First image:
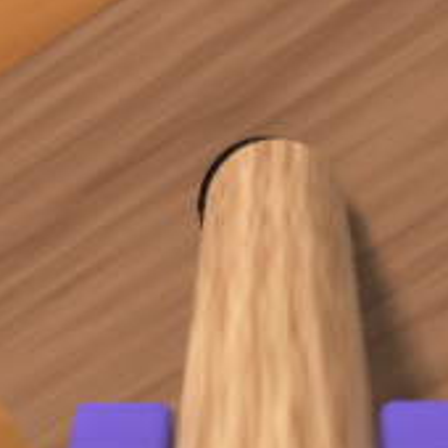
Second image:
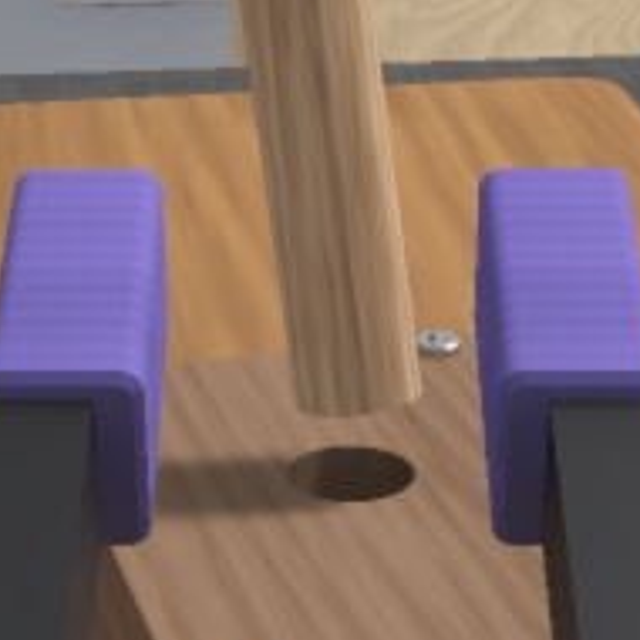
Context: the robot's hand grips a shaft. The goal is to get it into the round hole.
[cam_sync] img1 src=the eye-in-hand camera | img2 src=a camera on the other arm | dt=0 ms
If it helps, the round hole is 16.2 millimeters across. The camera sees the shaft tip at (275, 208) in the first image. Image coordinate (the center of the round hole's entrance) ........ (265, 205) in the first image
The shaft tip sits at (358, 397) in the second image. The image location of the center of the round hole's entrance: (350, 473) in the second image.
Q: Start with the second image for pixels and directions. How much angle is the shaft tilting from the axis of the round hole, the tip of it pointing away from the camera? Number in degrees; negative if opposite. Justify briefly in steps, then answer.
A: If it were straight, the shaft would be seen about 66° from end-on
It's seen about 74° from end-on
Its back end leans 74 - 66 = 8° away from the camera, so its tip points toward the camera
Answer: -8
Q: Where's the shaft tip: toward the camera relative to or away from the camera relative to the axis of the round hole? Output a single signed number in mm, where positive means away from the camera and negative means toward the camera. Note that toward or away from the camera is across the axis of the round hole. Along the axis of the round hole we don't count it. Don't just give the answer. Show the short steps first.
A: Tip at (358, 397), round hole at (350, 473)
Gap along the axis ≈ 10.6 mm
Pushed straight in, it lands at (358, 474)
Its miss has a component of 0.9 px toward the camera
Scale that way ≈ 3.47 px/mm
Offset = 0.9 / 3.47 = 0.3 mm
Answer: -0.3
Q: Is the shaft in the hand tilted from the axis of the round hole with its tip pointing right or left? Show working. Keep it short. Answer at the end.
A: Tip at (358, 397)
30 mm back along its center line: (327, 162)
If it were straight, that would be at (360, 169)
The difference has a component of 33.4 px left
At about 8.27 px/mm, that's 33.4 / 8.27 = 4.0 mm
Its back end leans asin(4.0 / 30) = 8° that way, so its tip points right
Answer: right
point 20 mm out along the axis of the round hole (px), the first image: (285, 228)
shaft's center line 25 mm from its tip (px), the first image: (275, 281)
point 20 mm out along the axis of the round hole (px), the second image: (351, 327)
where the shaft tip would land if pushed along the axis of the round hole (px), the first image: (266, 197)
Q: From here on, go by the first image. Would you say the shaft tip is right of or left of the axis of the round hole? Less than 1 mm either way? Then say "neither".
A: neither
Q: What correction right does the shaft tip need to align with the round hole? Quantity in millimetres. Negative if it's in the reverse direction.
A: 0.0
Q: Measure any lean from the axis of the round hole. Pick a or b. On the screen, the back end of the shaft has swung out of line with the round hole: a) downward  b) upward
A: a
